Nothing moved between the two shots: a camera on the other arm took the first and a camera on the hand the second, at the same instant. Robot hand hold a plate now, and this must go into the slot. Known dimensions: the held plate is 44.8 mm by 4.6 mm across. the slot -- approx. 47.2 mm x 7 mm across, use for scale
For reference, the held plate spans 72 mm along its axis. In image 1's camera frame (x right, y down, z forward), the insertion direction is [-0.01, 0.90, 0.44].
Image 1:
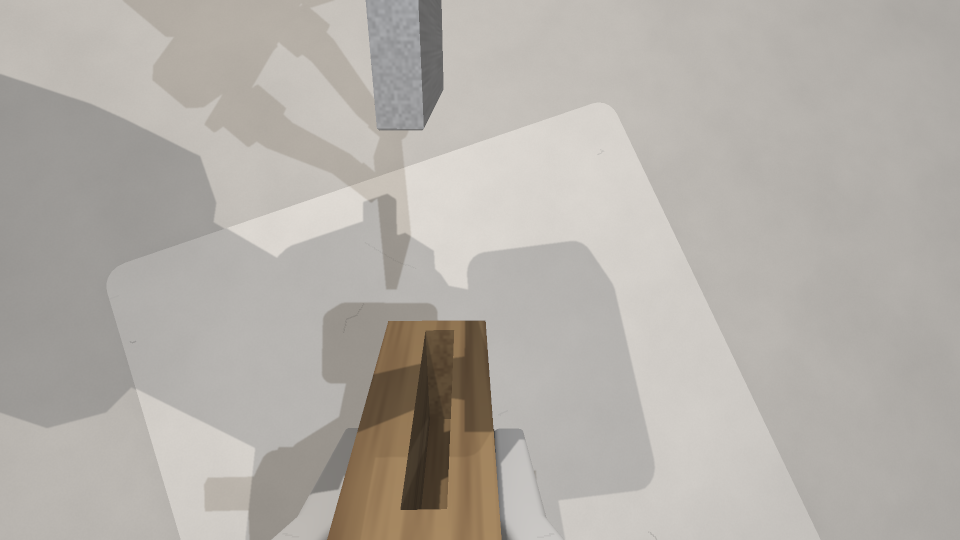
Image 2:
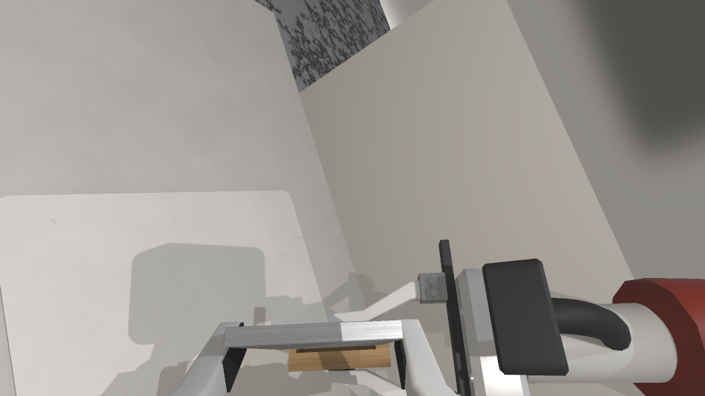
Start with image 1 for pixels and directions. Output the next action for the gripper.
It's lined up and straight, so push it straight in.
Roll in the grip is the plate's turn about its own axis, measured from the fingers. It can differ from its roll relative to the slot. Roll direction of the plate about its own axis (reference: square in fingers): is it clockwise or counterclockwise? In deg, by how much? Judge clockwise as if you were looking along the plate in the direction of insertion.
2° counterclockwise
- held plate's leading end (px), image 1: x=420, y=104
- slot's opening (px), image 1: x=433, y=398
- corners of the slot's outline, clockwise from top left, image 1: x=425, y=330, x=454, y=330, x=447, y=509, x=400, y=510
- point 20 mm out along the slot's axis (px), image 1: x=429, y=311
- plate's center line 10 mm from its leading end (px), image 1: x=417, y=25
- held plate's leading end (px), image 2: x=330, y=341
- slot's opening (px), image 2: x=335, y=344
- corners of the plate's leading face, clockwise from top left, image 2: x=280, y=338, x=380, y=333, x=380, y=345, x=279, y=349
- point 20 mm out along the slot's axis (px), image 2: x=334, y=343
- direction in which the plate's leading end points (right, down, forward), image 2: [-0.01, 0.43, 0.90]
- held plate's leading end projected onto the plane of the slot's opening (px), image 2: x=335, y=344
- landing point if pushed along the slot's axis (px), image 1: x=433, y=397
